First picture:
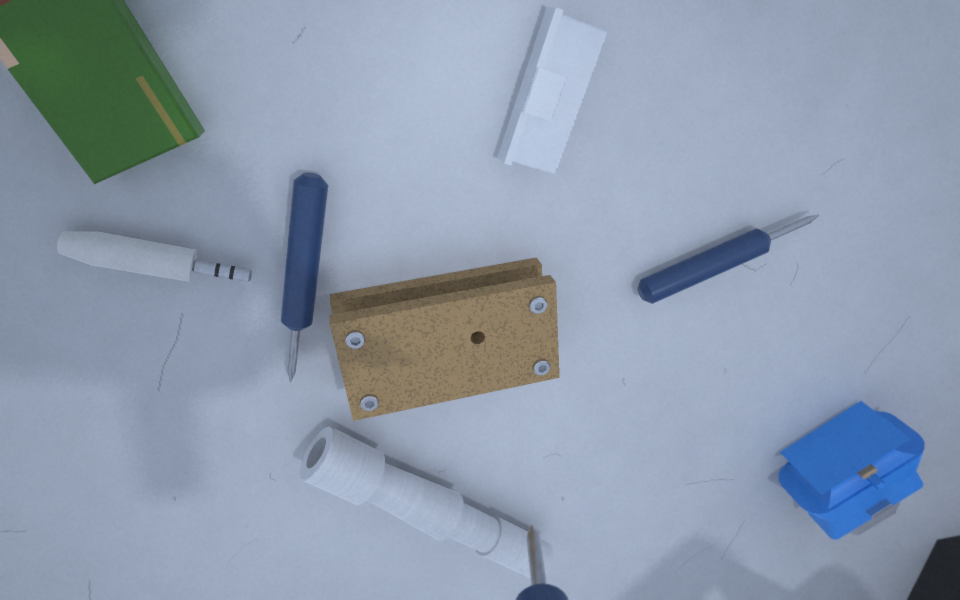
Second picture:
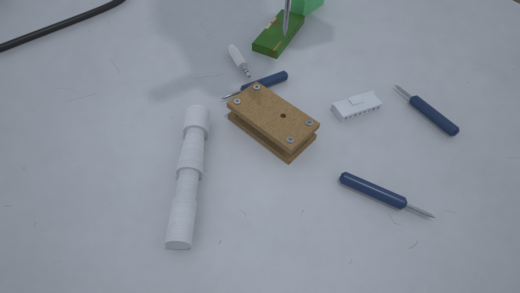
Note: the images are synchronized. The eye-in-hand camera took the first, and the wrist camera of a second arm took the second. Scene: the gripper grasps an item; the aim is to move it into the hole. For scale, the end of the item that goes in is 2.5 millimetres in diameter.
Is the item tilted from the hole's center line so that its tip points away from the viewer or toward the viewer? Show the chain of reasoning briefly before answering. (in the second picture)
Tip at [284, 35]
10 mm back along its center line: [286, 16]
If it were straight, that would be at [286, 18]
The difference has a component of 3.4 px away from the viewer
At about 1.1 px/mm, that's 3.4 / 1.1 = 3.1 mm
Its rear end leans asin(3.1 / 10) = 18° that way, so its tip points toward the viewer
Final answer: Toward
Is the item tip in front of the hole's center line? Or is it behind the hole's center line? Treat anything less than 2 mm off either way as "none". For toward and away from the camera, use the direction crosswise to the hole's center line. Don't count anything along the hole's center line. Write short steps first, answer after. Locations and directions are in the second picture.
The second picture: tip at [284, 35], hole at [283, 115]
The first picture: tip at [531, 525], hole at [477, 337]
Let g be the gap along the axis, d the offset away from the second picture's camera, and s the offset to the right in the second picture
s ≈ -4.7 mm
In the second picture it looks 42.2 mm out along the axis: 0.67 g + 0.74 d + 0.01 s = 42.2
In the first picture it looks 35.3 mm out along the axis: 0.54 g - 0.78 d - 0.31 s = 35.3
Solving: g = 62.9 mm, d = 0.2 mm
Final answer: none
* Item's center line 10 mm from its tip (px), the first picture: [536, 562]
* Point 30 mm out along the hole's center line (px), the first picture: [505, 402]
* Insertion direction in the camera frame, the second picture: [-0.03, 0.59, 0.81]
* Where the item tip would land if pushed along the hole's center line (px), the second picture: [276, 114]
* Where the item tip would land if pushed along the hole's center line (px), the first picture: [465, 348]
